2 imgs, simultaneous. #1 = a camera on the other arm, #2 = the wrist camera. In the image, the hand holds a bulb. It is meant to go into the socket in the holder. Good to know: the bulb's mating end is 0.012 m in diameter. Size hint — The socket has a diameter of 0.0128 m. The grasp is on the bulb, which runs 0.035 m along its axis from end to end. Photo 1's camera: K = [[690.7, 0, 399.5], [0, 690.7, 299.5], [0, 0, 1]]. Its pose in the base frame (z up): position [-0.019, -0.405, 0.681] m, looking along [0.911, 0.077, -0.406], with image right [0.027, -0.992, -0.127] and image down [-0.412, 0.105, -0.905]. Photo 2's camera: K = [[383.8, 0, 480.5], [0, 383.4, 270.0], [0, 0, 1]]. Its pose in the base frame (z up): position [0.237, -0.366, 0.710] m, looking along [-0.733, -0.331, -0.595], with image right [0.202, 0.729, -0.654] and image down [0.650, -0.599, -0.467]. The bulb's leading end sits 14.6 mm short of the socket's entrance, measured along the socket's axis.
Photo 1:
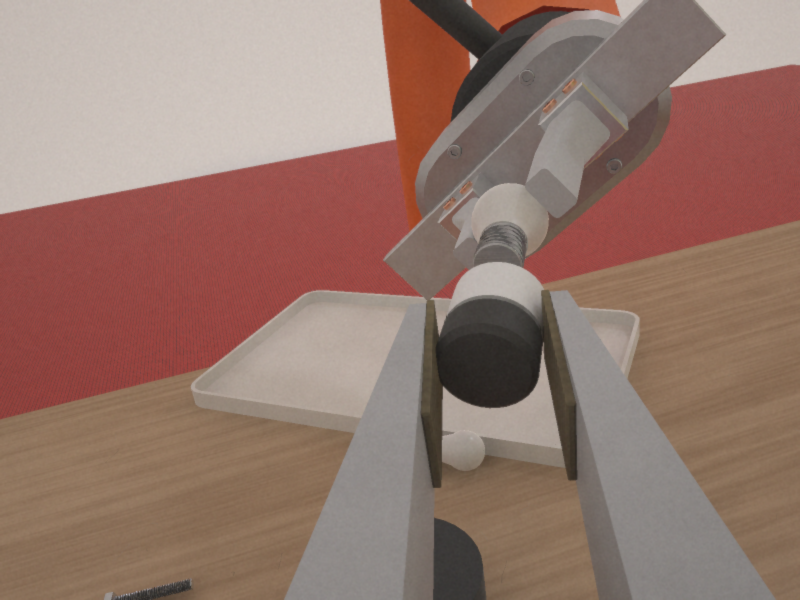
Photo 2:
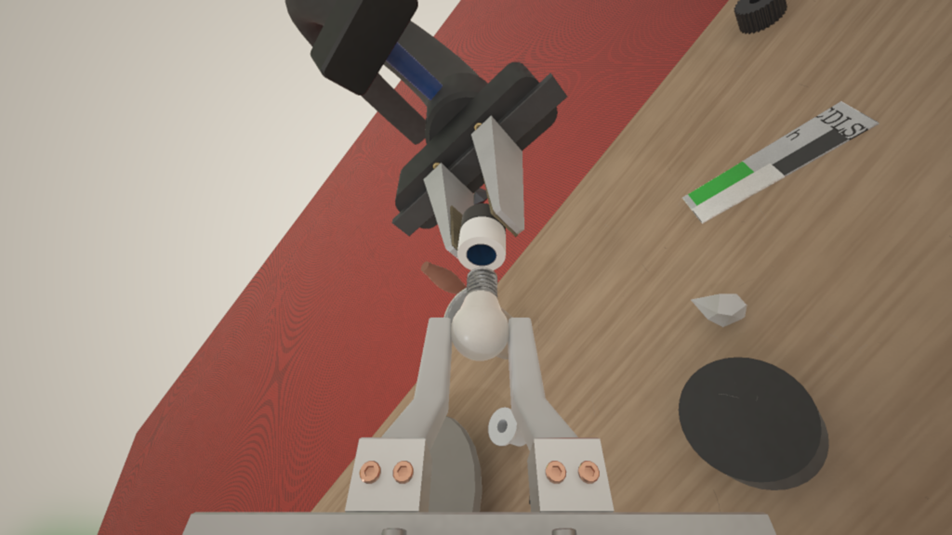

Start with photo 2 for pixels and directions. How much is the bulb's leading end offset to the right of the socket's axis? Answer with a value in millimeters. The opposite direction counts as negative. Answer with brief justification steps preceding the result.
Leading end at (482, 276), socket at (481, 255)
Gap along the axis ≈ 14.6 mm
Pushed straight in, it lands at (484, 251)
Its miss has a component of 2.5 px to the right
Scale that way ≈ 2.42 px/mm
Offset = 2.5 / 2.42 = 1.0 mm
So: 1.0
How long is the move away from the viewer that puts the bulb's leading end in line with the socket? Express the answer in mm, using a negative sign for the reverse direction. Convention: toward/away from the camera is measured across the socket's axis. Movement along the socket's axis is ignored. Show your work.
Photo 2: leading end at (482, 276), socket at (481, 255)
Photo 1: leading end at (497, 266), socket at (499, 302)
Let g be the gap along the axis, d the offset away from photo 2's camera, and s the offset to the right in photo 2
s ≈ 1.0 mm
In photo 2 it looks 8.3 mm out along the axis: 0.68 g + 0.73 d = 8.3
In photo 1 it looks 8.2 mm out along the axis: 0.55 g - 0.43 d - 0.72 s = 8.2
Solving: g = 14.5 mm, d = -2.2 mm
So: 2.2
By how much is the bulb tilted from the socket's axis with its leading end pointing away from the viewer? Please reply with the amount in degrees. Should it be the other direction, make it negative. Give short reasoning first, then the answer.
If it were straight, the bulb would be seen about 46° from end-on
It's seen about 48° from end-on
Its rear end leans 48 - 46 = 2° away from the viewer, so its leading end points toward the viewer
So: -2
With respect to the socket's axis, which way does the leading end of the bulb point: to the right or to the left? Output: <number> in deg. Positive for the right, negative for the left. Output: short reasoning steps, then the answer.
Leading end at (482, 276)
30 mm back along its center line: (479, 343)
If it were straight, that would be at (478, 342)
The difference has a component of 1.1 px to the right
At about 3.03 px/mm, that's 1.1 / 3.03 = 0.4 mm
Its rear end leans asin(0.4 / 30) = 1° that way, so its leading end points to the left
So: -1
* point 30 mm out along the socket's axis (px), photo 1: (514, 238)
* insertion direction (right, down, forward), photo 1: [-0.24, 0.53, -0.81]
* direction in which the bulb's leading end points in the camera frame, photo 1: [-0.25, 0.51, -0.83]
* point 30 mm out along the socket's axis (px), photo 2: (477, 311)
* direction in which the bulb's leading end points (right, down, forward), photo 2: [0.04, -0.73, 0.69]
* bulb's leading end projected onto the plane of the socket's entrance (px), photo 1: (488, 299)
